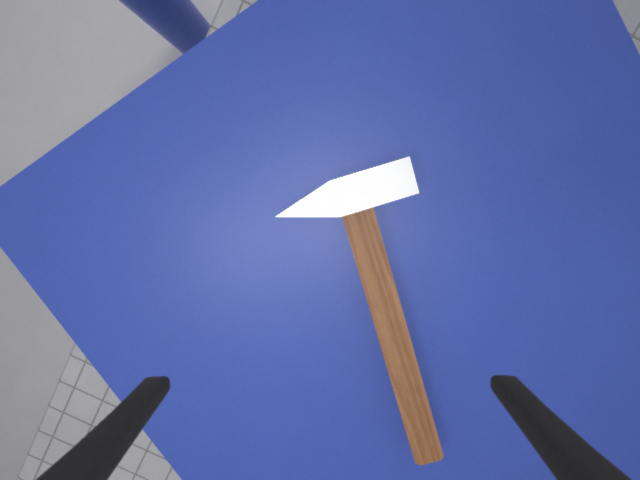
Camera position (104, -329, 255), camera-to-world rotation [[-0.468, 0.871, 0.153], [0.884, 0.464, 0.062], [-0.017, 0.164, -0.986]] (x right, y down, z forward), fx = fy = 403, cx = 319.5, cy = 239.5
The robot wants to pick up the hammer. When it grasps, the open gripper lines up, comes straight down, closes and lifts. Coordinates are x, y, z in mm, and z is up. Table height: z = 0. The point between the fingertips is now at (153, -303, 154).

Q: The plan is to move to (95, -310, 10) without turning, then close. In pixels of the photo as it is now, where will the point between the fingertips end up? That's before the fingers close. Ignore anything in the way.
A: (363, 175)

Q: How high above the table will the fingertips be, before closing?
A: 10 mm

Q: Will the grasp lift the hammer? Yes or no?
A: No

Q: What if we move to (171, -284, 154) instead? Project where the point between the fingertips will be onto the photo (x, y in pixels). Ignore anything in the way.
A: (357, 467)

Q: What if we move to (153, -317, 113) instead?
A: (293, 307)

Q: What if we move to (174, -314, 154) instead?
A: (256, 427)

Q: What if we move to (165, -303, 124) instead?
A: (311, 367)

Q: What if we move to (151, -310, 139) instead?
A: (310, 341)

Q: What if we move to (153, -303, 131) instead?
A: (328, 346)

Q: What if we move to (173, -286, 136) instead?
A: (343, 428)
